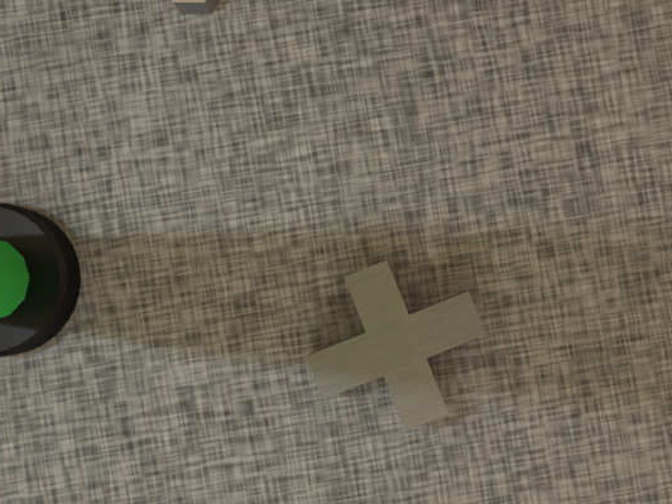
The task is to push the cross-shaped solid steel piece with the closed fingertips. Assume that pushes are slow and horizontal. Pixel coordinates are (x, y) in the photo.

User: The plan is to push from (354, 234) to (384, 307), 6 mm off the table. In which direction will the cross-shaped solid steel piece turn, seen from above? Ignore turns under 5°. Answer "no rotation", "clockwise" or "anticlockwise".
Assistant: no rotation
